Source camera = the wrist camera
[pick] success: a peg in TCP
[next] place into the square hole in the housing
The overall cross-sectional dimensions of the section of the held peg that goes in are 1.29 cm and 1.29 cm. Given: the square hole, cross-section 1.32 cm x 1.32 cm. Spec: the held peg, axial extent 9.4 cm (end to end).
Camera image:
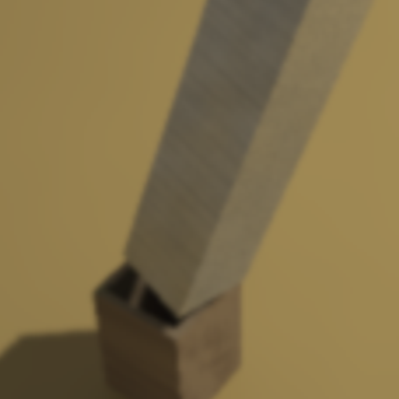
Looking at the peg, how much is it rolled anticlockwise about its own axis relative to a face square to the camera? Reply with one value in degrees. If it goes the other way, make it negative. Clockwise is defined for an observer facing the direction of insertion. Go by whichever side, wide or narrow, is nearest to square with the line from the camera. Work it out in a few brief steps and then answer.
Across its tip, its midline runs from [157, 244] to [208, 298]
Square to the camera, that would run from [145, 256] to [219, 285]
So it's rolled about 33° clockwise
=> -33
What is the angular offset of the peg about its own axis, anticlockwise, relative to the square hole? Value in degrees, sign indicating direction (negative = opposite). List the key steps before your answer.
Across its tip, its midline runs from [157, 244] to [208, 298]
Matched to the square hole, that would run from [152, 247] to [213, 294]
So it's rolled about 12° clockwise
=> -12
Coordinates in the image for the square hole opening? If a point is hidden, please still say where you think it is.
[167, 281]
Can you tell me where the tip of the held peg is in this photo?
[182, 271]
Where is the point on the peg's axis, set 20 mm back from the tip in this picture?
[220, 175]
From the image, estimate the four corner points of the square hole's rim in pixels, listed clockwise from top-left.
[105, 290], [159, 237], [228, 273], [175, 329]
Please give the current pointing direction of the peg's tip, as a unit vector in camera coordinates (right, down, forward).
[-0.30, 0.71, 0.64]
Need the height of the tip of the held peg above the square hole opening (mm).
4.2
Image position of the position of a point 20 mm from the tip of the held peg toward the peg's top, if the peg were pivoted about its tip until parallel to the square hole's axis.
[175, 169]
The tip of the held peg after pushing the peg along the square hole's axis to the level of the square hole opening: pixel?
[183, 290]
